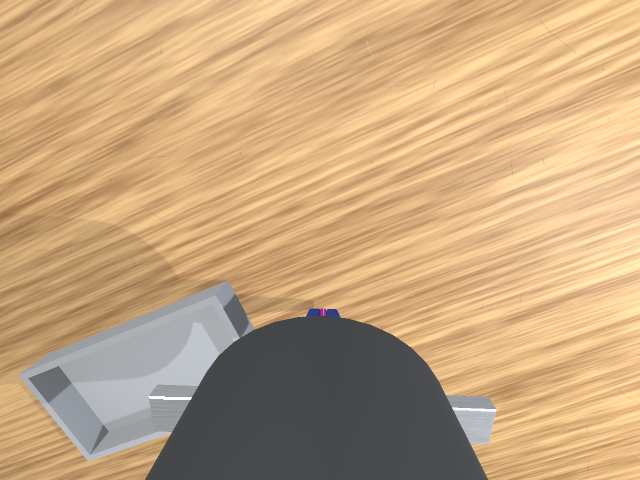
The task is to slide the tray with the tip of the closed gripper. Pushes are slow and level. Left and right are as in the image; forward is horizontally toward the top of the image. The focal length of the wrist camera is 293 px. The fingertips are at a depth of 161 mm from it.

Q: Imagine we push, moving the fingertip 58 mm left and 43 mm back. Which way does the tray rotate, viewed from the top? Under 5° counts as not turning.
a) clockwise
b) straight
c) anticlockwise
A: a

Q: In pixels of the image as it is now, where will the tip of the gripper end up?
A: (224, 376)
